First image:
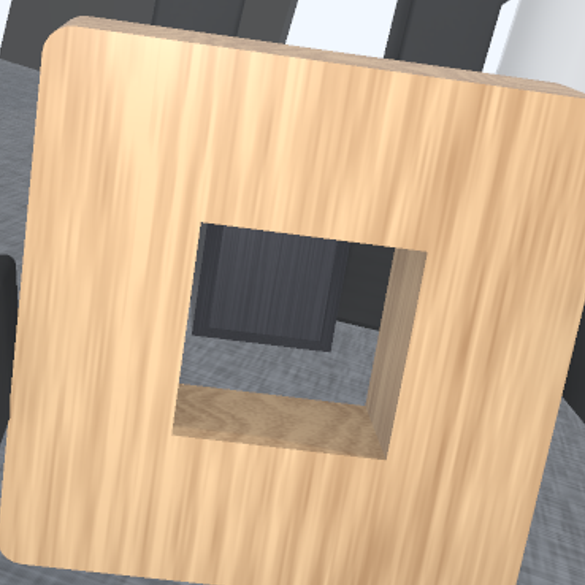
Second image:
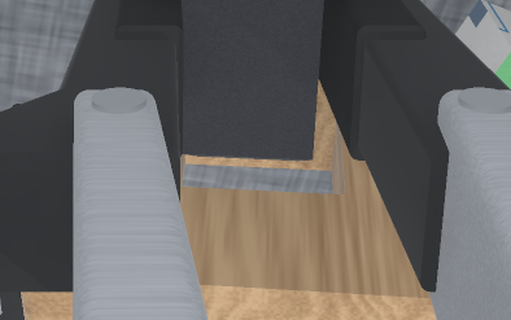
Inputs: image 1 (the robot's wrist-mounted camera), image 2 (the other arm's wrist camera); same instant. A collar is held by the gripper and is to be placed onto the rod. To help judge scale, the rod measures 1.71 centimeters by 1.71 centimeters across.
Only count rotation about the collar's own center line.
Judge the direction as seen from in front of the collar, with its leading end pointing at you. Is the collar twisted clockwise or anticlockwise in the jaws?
anticlockwise
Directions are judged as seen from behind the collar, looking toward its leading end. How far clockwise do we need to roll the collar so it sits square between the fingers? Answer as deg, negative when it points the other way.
-7.9
